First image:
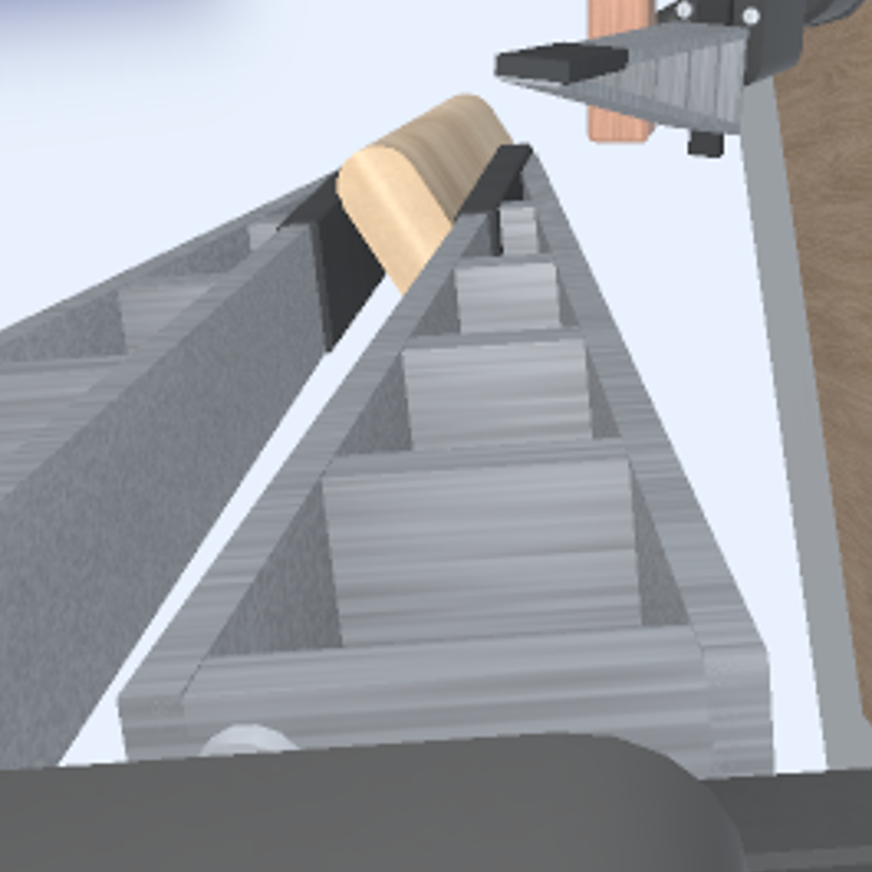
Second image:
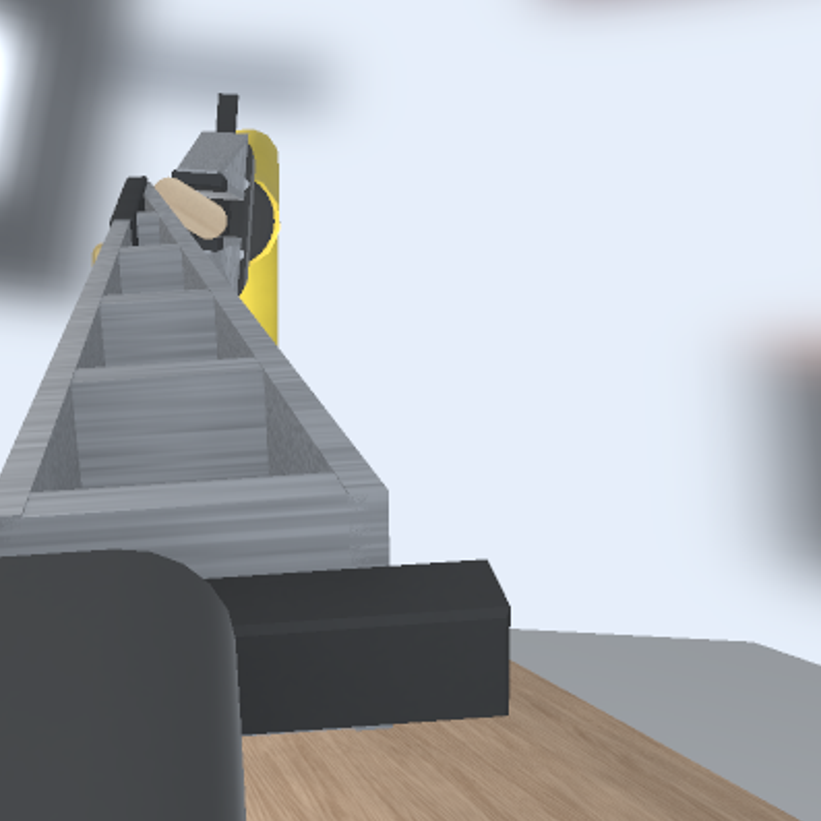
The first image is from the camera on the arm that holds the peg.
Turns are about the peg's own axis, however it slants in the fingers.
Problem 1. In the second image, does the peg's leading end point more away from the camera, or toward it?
Toward
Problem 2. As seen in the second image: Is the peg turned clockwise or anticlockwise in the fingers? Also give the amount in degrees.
Clockwise, 28.4 degrees
